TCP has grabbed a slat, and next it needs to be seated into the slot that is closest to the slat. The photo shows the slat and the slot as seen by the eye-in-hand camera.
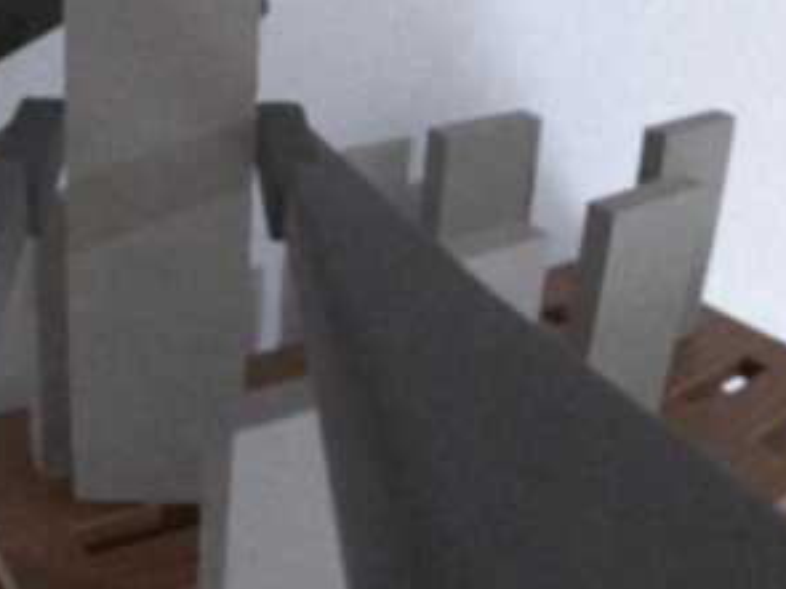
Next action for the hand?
Turn the slat 26.1° counterclockwise, as seen from its rear end. Then push it straight in.
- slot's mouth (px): (155, 520)
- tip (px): (155, 490)
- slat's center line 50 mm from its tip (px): (159, 208)
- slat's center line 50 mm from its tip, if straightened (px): (159, 208)
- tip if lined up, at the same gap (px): (155, 490)
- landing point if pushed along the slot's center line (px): (155, 520)
